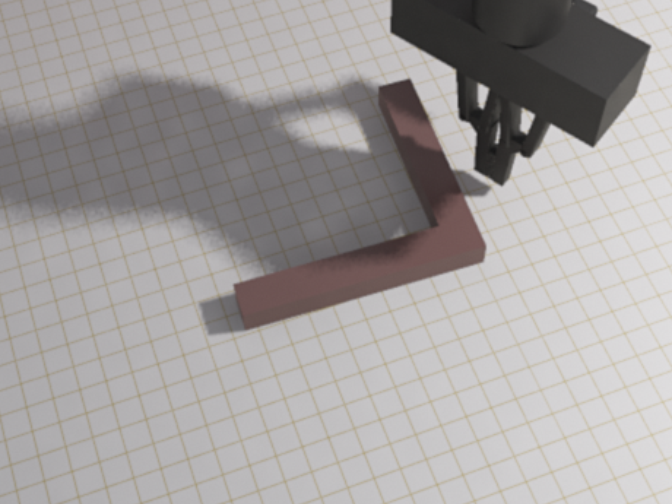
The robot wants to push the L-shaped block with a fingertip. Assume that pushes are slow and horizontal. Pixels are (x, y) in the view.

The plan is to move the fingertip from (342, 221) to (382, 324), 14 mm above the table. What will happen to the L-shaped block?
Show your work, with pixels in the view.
In the view, it goes mostly down.
The center of mass is at (388, 221).
The push's line passes left of the center of mass.
Pushing down, left of the center of mass, turns it counterclockwise.
Answer: It slides, and turns counterclockwise by about 25° (seen from above).
